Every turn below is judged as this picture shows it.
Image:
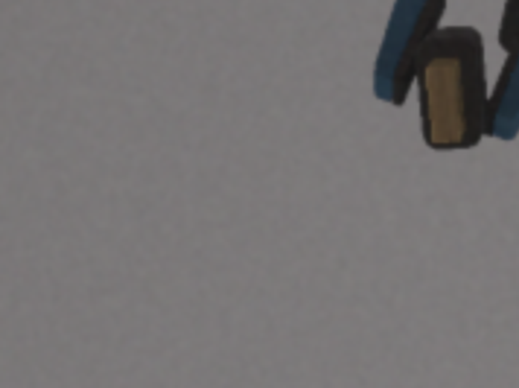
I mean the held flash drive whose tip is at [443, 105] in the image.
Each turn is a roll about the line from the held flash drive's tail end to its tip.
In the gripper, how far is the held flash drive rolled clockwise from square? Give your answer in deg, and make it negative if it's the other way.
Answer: -21
